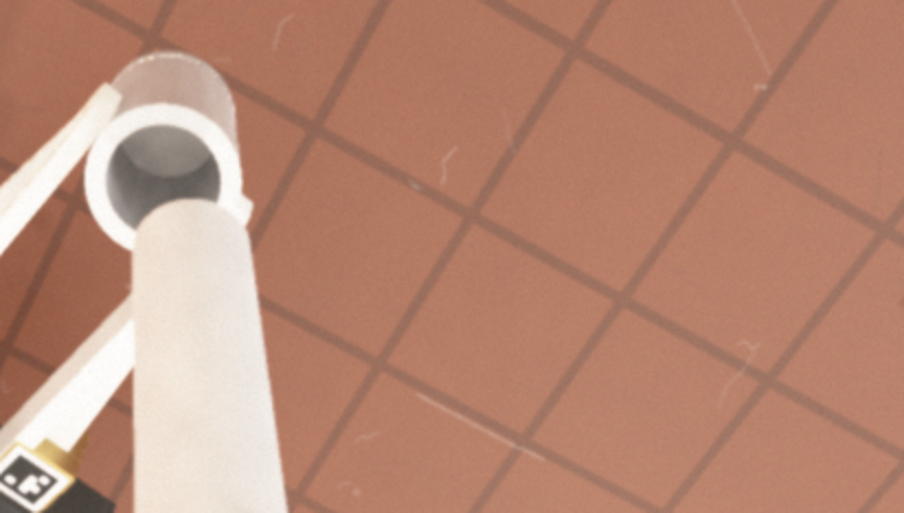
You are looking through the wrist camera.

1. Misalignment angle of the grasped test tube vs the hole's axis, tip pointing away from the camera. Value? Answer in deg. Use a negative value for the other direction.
-13

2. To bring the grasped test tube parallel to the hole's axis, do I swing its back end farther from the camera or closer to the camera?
Closer

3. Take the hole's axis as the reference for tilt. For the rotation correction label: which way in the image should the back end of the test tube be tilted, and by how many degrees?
Left, 4°

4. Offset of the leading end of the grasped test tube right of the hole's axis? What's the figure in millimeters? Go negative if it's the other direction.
5.8

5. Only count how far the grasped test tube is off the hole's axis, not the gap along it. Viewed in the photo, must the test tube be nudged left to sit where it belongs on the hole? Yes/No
Yes

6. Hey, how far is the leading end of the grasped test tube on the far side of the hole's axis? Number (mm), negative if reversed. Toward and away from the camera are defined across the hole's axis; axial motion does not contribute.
3.5

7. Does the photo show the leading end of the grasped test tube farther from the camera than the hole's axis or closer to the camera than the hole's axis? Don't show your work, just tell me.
Farther

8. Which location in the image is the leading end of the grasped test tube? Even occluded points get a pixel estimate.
(190, 247)

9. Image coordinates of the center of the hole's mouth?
(163, 183)

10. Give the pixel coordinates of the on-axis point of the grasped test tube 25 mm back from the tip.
(197, 331)

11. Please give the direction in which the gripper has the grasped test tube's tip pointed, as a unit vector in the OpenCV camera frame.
[-0.06, -0.68, 0.73]

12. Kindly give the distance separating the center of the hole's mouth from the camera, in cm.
25.0 cm

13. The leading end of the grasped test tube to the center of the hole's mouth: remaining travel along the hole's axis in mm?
26.3 mm

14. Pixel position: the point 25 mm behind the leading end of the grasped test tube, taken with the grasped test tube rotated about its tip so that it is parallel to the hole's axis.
(189, 300)

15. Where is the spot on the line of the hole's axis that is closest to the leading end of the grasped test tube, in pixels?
(159, 226)

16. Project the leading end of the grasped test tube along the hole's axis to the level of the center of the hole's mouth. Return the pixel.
(191, 202)
